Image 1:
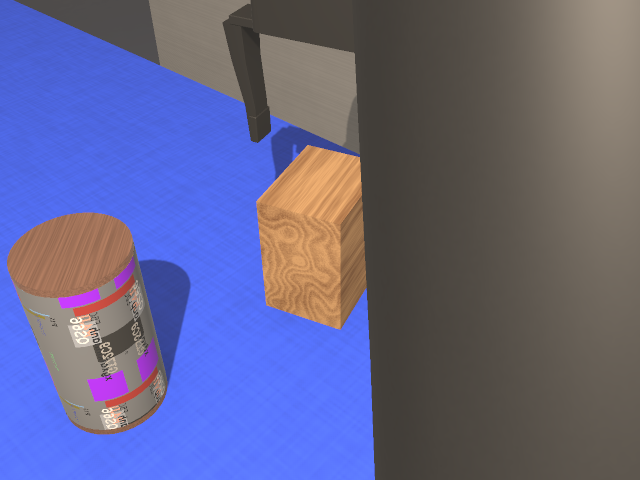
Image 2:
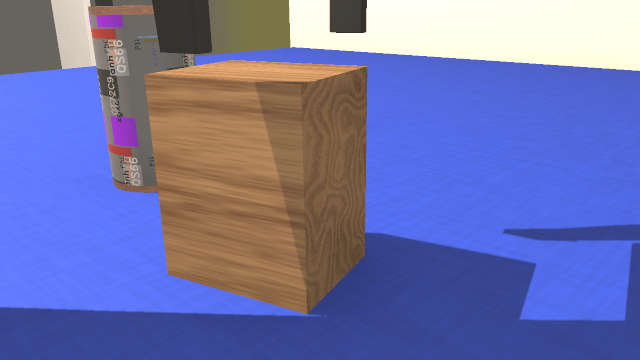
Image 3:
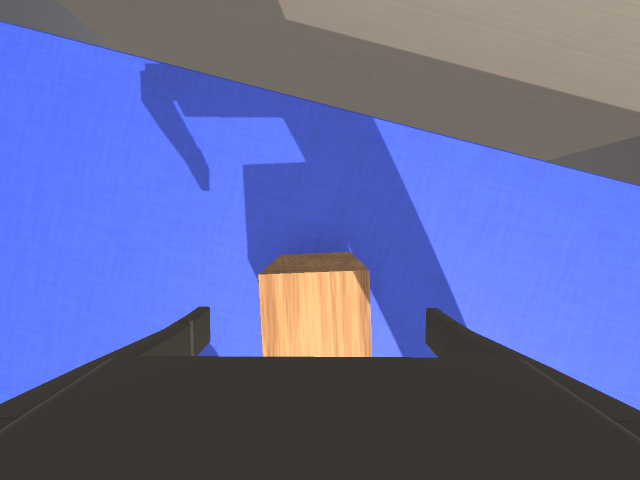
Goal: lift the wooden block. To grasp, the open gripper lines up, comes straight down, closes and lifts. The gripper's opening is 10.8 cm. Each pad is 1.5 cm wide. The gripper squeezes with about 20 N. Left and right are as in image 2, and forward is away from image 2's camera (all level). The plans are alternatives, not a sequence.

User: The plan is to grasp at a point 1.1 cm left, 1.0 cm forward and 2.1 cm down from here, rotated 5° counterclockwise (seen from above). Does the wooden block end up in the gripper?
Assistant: Yes.

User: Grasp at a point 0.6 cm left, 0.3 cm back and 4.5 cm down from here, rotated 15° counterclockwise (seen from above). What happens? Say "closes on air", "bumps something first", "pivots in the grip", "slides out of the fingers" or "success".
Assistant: success

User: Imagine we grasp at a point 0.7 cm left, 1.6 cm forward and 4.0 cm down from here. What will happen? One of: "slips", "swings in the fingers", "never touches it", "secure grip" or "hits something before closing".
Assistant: secure grip

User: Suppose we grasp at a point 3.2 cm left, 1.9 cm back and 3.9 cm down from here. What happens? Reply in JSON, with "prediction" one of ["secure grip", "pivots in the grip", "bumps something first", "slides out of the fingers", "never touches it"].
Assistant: {"prediction": "bumps something first"}

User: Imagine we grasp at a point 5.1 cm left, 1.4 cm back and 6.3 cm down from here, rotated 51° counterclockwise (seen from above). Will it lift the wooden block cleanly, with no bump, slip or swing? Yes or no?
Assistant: No

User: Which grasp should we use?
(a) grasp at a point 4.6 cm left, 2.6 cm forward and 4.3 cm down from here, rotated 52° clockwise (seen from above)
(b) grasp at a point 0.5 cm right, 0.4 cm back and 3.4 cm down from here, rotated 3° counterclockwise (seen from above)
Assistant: (b)

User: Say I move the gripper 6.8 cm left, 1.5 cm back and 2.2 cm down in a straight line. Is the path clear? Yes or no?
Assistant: No

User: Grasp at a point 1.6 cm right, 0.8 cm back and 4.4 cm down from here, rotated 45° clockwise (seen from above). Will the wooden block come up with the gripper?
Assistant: No

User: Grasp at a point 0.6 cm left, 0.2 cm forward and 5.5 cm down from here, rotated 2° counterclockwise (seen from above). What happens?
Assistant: It's held firmly, and lifts cleanly.

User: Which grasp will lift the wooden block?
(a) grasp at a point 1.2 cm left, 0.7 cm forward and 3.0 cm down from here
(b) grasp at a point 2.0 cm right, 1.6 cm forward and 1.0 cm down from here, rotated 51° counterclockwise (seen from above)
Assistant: (a)

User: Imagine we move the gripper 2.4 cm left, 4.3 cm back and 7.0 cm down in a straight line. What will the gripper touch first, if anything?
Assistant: The wooden block
